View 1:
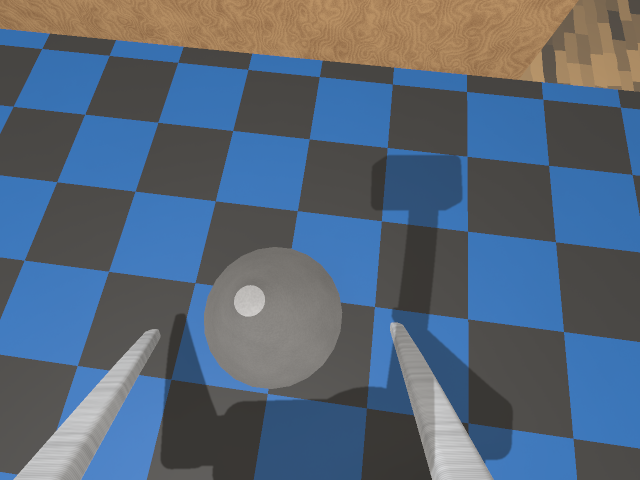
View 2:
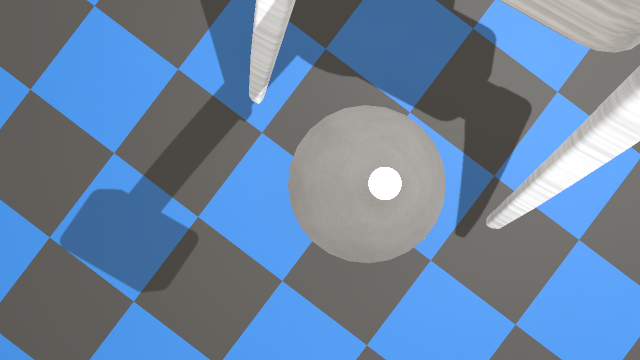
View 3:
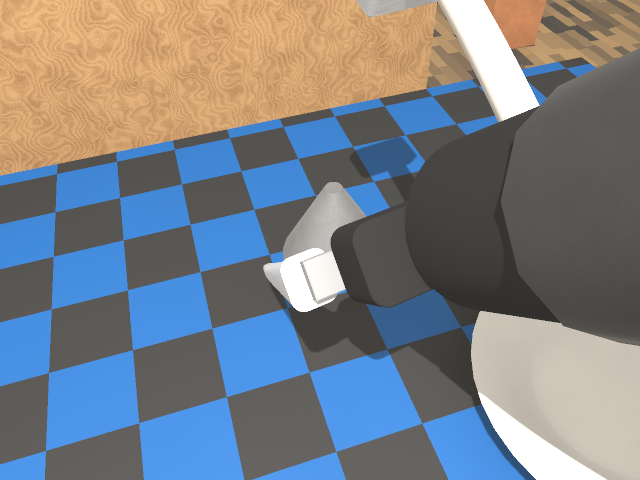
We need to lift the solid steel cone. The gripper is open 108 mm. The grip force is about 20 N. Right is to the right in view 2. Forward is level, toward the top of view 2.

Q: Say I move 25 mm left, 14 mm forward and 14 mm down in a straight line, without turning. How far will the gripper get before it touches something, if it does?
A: About 22 mm
